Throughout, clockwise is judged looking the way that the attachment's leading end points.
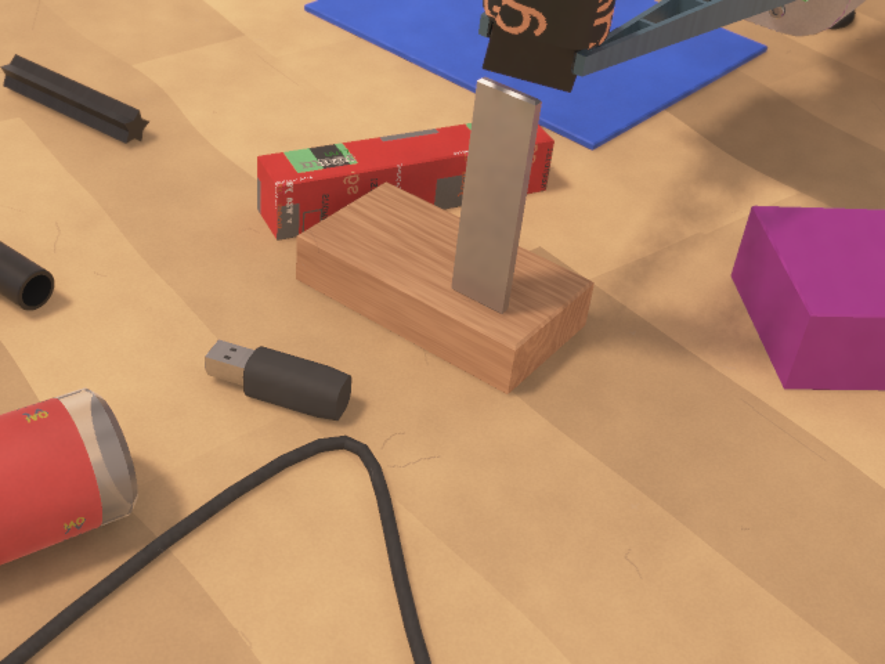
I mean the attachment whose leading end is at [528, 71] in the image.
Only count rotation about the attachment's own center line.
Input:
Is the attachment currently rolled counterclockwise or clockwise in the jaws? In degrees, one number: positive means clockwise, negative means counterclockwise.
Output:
-26
